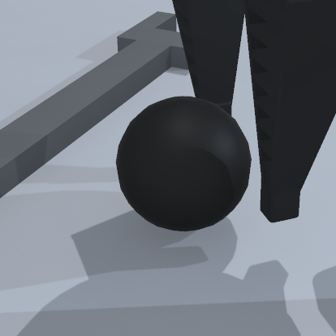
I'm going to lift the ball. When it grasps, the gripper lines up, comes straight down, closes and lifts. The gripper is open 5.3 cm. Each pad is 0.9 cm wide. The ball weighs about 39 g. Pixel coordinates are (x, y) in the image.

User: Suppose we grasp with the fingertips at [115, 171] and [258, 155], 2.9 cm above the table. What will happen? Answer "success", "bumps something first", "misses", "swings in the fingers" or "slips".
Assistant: success
